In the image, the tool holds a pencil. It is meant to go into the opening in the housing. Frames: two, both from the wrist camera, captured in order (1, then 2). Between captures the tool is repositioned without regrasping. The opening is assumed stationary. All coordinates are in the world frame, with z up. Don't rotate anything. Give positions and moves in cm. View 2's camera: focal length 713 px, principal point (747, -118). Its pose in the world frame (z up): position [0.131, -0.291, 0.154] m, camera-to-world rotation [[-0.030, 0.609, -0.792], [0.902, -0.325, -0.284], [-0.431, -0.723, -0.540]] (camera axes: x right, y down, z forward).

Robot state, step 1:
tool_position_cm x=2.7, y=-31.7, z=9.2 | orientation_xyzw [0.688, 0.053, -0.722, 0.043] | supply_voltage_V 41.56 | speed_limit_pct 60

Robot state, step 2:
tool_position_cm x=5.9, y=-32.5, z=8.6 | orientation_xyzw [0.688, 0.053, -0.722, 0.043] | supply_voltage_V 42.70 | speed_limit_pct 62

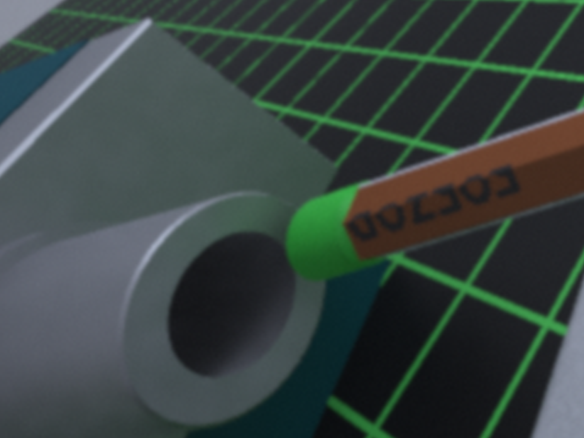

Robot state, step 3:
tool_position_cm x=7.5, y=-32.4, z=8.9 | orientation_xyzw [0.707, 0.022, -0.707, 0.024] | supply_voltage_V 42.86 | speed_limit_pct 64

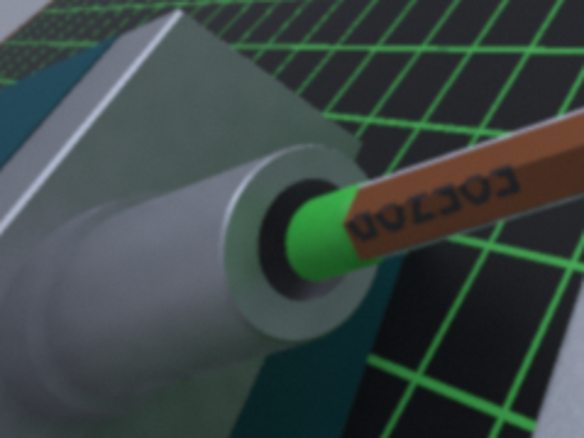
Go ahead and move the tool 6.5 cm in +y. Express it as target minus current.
x=0.0, y=6.5, z=0.0
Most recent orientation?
[0.707, 0.022, -0.707, 0.024]
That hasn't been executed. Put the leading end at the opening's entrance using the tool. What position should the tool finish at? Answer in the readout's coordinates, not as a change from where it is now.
x=7.4, y=-32.7, z=8.8
